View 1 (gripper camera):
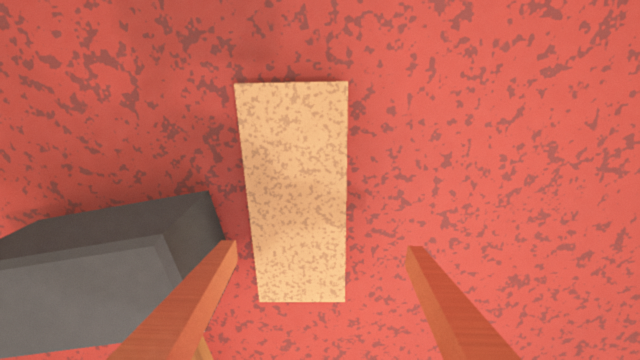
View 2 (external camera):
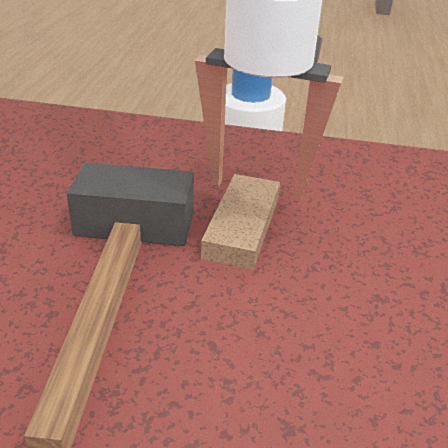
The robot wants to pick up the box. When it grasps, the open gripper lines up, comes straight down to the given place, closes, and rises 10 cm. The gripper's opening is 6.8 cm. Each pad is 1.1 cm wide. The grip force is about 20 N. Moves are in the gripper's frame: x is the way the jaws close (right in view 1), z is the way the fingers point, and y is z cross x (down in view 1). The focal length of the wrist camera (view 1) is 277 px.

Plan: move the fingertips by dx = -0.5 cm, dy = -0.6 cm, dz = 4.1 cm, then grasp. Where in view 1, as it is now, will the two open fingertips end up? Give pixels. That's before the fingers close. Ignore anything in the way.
[250, 195] and [377, 198]

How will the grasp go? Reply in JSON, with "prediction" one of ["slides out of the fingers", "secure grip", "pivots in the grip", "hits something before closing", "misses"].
{"prediction": "secure grip"}
